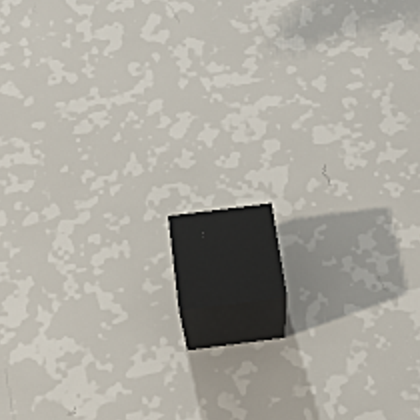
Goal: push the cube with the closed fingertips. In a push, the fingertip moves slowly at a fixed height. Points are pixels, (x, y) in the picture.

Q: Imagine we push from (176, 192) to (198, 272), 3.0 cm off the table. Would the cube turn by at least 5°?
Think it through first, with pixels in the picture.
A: In the picture, it goes mostly down.
The center of mass is at (228, 278). Projected to the push's height, it's at (227, 267).
The push's line passes left of the center of mass.
Pushing down, left of the center of mass, turns it counterclockwise.
Answer: Yes.
